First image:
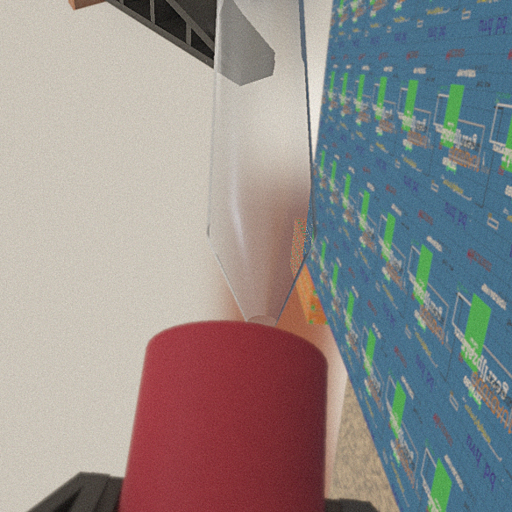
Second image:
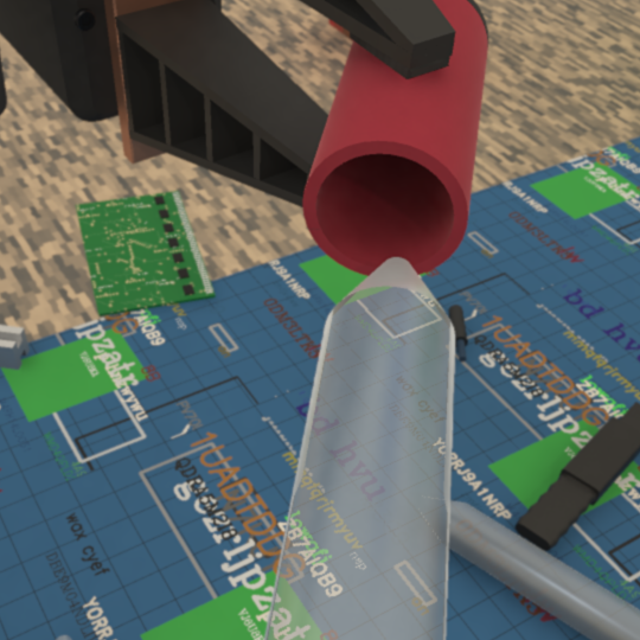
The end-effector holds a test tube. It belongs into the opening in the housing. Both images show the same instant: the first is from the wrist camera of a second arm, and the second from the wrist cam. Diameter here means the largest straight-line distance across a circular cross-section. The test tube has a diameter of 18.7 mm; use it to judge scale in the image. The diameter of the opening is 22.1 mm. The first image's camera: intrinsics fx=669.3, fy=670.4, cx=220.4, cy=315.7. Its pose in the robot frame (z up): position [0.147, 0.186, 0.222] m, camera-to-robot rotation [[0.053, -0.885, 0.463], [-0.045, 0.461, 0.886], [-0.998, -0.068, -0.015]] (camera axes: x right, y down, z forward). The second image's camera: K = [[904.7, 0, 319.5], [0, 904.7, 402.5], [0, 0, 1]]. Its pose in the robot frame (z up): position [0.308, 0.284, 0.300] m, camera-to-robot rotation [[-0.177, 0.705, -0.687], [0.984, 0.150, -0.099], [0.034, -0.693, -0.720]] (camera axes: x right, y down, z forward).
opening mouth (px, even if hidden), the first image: (236, 362)
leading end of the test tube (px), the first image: (262, 322)
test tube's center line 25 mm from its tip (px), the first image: (261, 198)
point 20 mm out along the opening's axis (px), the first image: (247, 247)
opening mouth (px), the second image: (384, 214)
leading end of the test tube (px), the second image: (396, 269)
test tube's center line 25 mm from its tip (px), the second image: (384, 378)
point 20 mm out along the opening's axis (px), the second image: (365, 297)
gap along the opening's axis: 0.0087 m
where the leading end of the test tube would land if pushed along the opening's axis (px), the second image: (403, 235)
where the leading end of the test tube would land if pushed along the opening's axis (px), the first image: (258, 374)
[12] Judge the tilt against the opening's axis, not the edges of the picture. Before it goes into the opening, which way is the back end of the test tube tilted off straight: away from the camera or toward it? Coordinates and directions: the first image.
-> The back end is tilted 3° away from the camera.
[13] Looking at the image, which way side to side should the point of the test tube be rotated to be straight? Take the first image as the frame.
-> Left
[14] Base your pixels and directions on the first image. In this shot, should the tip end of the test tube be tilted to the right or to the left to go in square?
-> It should be tilted to the left.
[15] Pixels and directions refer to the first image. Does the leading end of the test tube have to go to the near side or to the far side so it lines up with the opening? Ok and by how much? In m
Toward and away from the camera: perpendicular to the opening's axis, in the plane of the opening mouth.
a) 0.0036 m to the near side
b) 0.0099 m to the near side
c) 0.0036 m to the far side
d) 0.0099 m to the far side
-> a
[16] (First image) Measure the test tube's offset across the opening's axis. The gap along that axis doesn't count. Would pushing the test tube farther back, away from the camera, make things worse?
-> Yes
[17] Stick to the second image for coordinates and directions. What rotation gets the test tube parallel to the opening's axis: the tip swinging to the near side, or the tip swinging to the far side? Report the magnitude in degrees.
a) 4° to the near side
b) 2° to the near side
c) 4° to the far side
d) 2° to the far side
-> a
